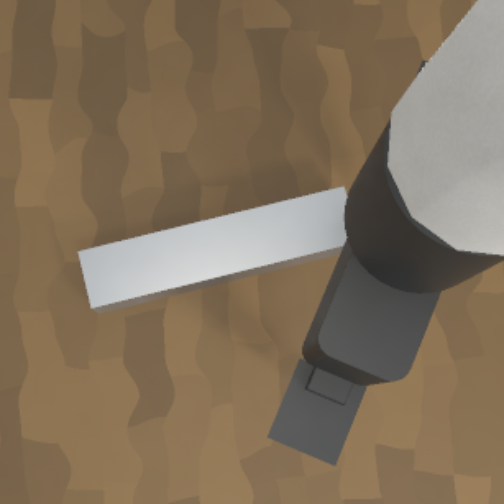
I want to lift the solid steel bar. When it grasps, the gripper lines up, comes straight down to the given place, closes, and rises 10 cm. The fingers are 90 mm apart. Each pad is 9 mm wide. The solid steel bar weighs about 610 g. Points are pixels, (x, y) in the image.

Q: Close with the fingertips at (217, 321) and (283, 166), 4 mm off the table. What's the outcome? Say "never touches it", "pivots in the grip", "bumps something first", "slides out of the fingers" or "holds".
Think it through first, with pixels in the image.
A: Way in: clear.
The fingers overlap it by 15 mm from their tips.
Width at the pads: 44 mm
Once gripped, the pads press on it about 25° from head-on.
Weight: about 610 g
Center of mass: (219, 251), 16 mm horizontally from the middle of where it's gripped
That's more twist than the pads can resist.
Answer: pivots in the grip
